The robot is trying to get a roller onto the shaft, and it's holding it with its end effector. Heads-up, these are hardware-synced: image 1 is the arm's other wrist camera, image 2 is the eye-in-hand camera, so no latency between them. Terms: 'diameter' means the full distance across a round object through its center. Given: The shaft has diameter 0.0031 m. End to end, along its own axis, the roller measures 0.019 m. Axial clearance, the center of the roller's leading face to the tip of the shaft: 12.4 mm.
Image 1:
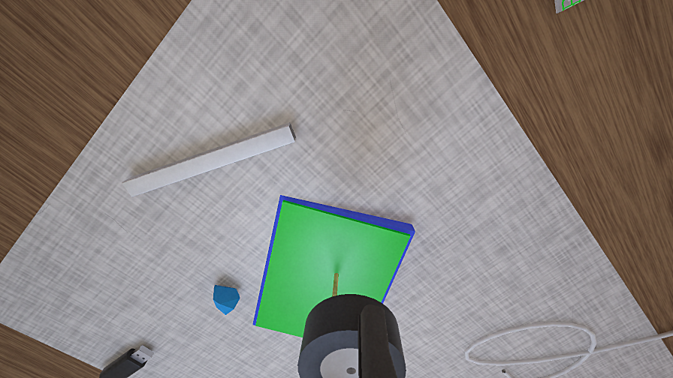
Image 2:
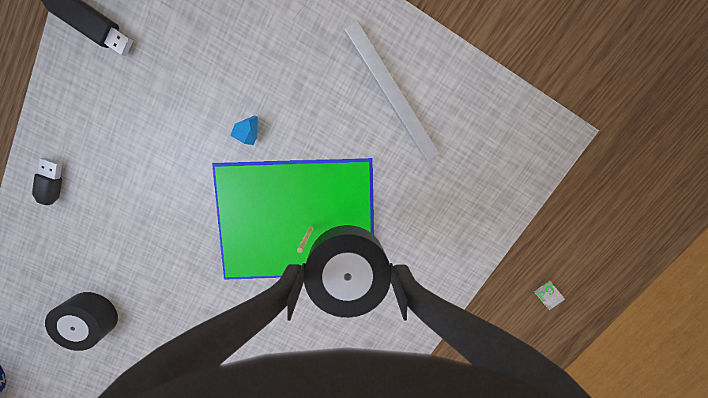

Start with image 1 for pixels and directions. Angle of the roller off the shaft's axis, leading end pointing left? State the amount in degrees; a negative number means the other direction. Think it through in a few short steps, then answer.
Leading end at [351, 329]
10 mm back along its center line: [351, 349]
If it were straight, that would be at [351, 349]
The difference has a component of 0.2 px right
At about 2.44 px/mm, that's 0.2 / 2.44 = 0.1 mm
Its back end leans asin(0.1 / 10) = 1° that way, so its leading end points left
Answer: 1

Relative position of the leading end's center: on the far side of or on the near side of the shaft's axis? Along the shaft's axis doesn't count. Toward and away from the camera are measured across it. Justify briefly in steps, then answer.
Image 1: leading end at [351, 329], shaft at [330, 343]
Image 2: leading end at [347, 262], shaft at [299, 250]
Let g be the gap along the axis, d the offset away from image 1's camera, and s the offset to the right in image 1
s ≈ 9.7 mm
In image 1 it looks -6.5 mm out along the axis: 0.78 g + 0.63 d - 0.02 s = -6.5
In image 2 it looks 25.2 mm across the axis (right is positive): -0.74 d + 0.68 s = 25.2
Solving: g = 12.2 mm, d = -25.1 mm
Answer: Near side

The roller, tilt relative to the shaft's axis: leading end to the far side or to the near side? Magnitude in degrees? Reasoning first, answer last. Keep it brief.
If it were straight, the roller would be seen about 49° from end-on
It's seen about 47° from end-on
Its back end leans 49 - 47 = 2° to the near side, so its leading end points to the far side
Answer: 2 deg to the far side

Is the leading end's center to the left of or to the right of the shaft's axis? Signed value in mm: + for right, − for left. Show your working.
Leading end at [351, 329], shaft at [330, 343]
Gap along the axis ≈ 12.4 mm
Pushed straight on, it lands at [351, 308]
Its miss has a component of 19.3 px right
Scale that way ≈ 1.99 px/mm
Offset = 19.3 / 1.99 = 9.7 mm
Answer: 9.7
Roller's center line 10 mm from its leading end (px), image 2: [347, 269]
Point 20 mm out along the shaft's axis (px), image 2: [293, 262]
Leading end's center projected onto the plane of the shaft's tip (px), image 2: [347, 254]
